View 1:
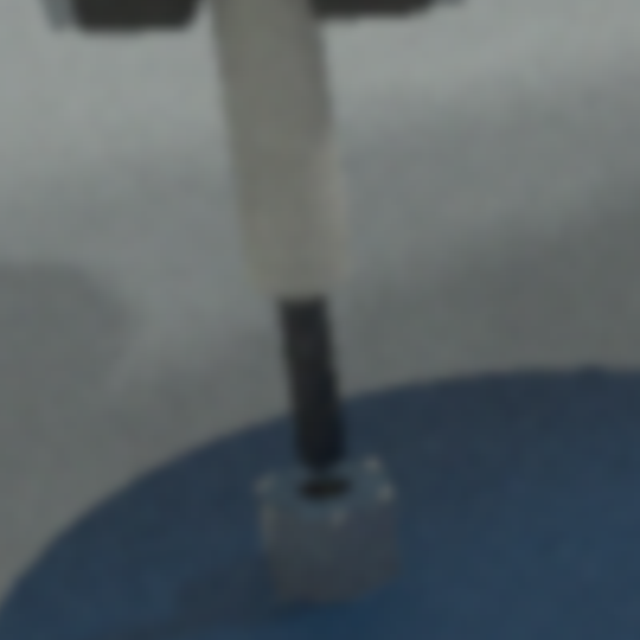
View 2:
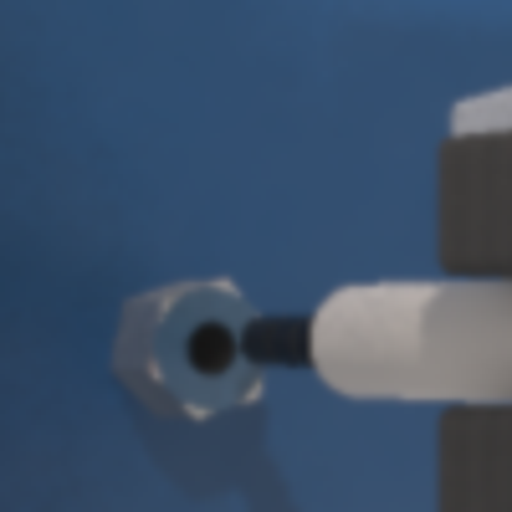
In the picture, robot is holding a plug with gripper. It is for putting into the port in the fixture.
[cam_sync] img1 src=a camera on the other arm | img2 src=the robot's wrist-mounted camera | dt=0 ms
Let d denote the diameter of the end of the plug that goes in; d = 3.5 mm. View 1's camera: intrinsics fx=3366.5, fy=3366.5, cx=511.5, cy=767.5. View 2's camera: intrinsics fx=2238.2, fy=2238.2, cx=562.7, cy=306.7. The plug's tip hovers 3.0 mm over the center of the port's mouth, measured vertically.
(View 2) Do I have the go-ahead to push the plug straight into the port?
Not yet. Move the plug 1 mm down in the image and 2 mm toward the camera. Then slide it straight in.
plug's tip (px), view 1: (323, 464)
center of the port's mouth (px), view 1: (324, 488)
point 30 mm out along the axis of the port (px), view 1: (271, 78)
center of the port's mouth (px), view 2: (211, 348)
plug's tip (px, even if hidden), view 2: (258, 341)
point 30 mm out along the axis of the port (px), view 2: (438, 350)
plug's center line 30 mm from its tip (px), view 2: (496, 341)
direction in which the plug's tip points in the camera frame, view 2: [-0.57, 0.01, 0.82]
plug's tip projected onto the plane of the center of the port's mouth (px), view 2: (239, 341)
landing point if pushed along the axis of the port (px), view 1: (328, 502)
